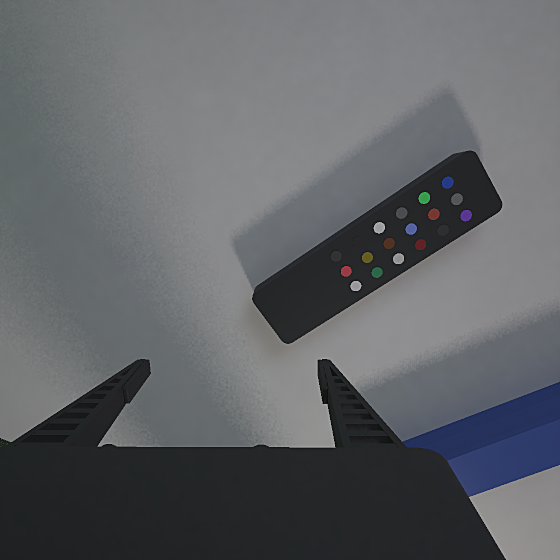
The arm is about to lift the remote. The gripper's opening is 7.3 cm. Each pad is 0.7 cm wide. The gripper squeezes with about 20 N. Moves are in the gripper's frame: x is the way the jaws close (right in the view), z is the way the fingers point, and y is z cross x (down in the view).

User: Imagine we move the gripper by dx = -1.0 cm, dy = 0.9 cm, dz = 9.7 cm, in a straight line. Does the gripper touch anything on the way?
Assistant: Yes.
